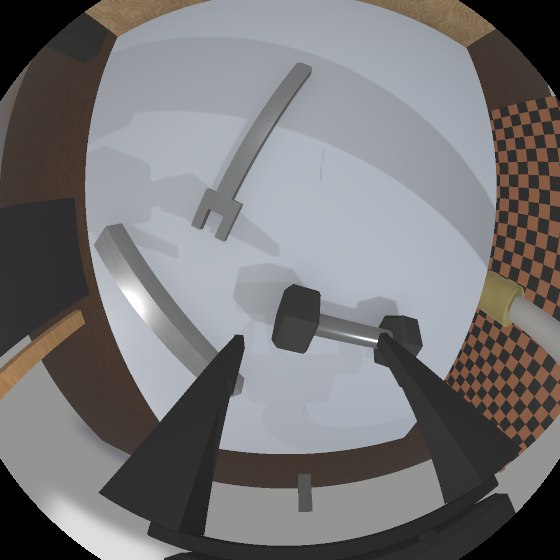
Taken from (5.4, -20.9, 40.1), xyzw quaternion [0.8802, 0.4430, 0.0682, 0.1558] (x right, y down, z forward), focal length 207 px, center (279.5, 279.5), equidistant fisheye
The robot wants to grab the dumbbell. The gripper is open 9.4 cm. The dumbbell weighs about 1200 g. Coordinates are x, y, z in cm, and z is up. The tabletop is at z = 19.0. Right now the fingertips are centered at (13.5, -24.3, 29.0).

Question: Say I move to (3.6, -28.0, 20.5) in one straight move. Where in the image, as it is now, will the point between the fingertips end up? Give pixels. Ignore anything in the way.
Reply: (215, 239)

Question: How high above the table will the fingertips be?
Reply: 1.5 cm

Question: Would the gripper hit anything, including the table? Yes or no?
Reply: No

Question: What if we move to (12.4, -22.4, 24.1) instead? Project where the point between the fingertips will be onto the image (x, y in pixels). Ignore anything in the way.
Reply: (318, 288)

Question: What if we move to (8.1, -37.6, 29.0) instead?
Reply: (150, 364)

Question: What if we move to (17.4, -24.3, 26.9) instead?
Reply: (335, 356)

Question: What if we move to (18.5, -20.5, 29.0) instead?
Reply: (387, 356)

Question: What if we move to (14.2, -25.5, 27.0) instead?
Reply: (302, 341)

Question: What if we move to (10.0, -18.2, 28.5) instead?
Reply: (365, 246)

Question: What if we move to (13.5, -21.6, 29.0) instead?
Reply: (348, 321)

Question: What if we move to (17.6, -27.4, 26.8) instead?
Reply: (305, 374)
